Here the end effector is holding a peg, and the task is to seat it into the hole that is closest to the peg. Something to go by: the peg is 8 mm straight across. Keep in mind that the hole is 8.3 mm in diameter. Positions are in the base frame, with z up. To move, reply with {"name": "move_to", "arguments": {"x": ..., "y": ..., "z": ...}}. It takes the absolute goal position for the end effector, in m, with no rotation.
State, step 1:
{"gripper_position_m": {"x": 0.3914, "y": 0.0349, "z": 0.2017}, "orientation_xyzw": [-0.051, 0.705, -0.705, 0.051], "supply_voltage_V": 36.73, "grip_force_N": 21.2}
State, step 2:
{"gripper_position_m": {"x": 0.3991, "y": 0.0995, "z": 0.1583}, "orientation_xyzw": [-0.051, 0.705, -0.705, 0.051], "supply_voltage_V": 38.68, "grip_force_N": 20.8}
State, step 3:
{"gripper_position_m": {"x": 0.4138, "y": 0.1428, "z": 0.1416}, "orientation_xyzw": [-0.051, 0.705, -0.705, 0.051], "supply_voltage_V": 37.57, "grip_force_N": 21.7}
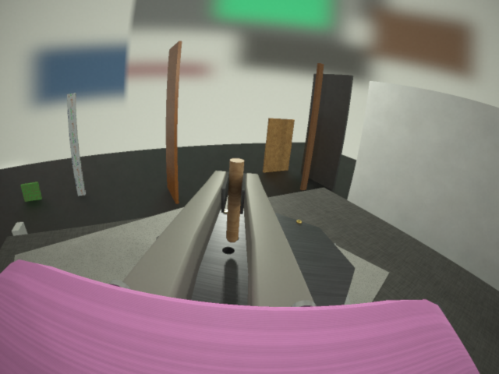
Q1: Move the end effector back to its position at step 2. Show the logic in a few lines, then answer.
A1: Now at {"x": 0.4138, "y": 0.1428, "z": 0.1416}
Move by {"x": -0.0147, "y": -0.0433, "z": 0.0167}
x: 0.4138 - 0.0147 = 0.3991
y: 0.1428 - 0.0433 = 0.0995
z: 0.1416 + 0.0167 = 0.1583
Final answer: {"name": "move_to", "arguments": {"x": 0.3991, "y": 0.0995, "z": 0.1583}}
